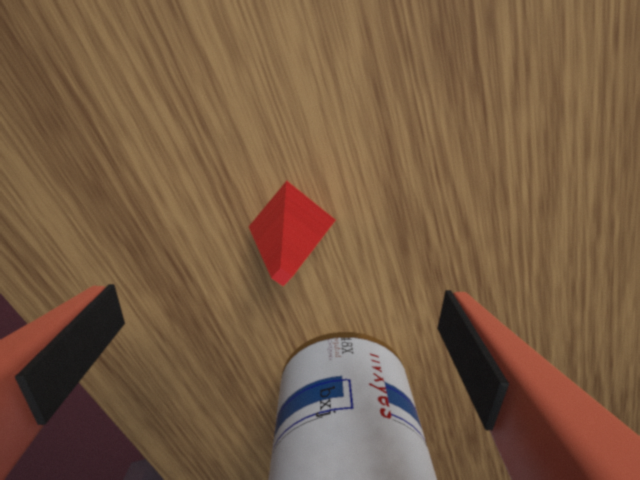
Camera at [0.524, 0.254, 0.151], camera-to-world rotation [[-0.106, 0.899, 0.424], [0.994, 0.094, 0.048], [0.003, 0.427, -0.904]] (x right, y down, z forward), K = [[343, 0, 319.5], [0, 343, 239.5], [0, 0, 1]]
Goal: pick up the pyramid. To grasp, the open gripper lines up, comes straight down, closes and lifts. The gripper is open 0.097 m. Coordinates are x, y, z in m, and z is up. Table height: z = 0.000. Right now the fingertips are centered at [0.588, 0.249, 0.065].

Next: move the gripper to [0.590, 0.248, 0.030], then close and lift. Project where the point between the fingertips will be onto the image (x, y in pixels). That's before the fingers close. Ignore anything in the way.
[286, 258]

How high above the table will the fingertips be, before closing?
0.030 m

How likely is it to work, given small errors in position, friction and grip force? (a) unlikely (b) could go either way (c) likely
c
